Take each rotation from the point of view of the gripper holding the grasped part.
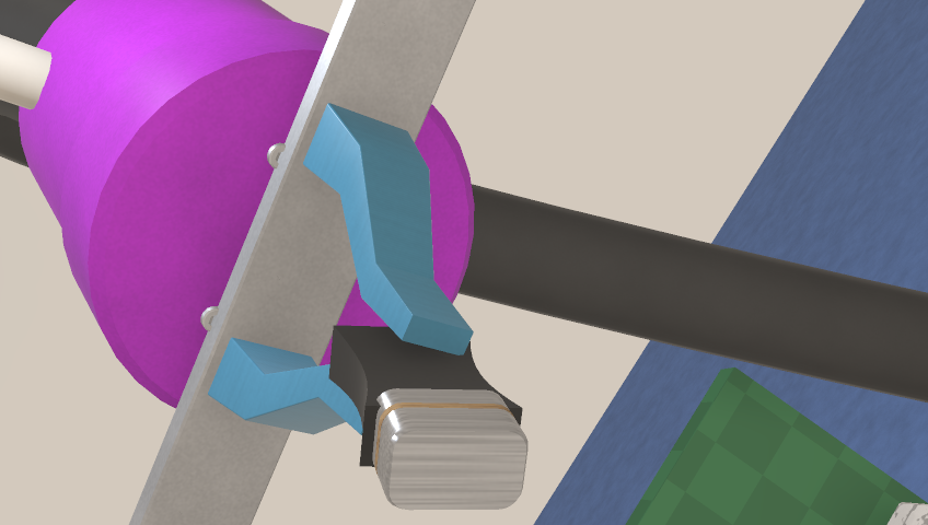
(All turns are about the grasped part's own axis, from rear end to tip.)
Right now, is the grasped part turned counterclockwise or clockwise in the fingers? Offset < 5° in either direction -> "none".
Clockwise

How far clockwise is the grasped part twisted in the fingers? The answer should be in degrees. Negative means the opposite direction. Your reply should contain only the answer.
18
